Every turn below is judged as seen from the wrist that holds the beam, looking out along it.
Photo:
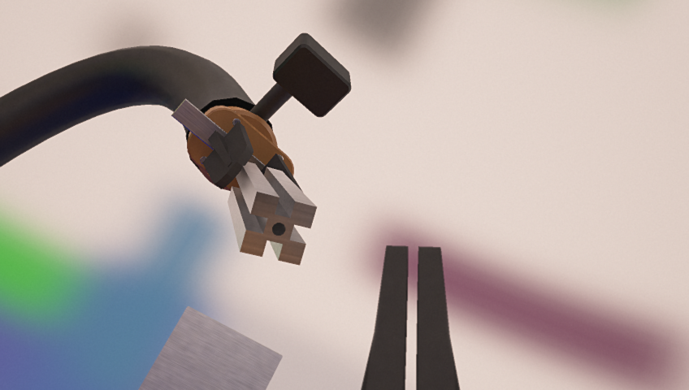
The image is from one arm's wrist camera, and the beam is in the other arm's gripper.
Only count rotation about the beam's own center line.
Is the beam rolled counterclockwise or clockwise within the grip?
Clockwise
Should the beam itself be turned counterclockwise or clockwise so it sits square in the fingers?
Counterclockwise
